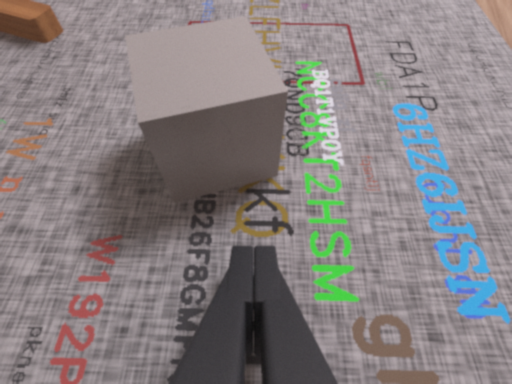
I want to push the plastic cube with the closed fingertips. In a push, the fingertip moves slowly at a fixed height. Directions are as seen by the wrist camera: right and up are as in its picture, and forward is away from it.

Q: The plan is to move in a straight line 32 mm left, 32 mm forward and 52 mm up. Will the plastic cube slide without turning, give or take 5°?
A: No
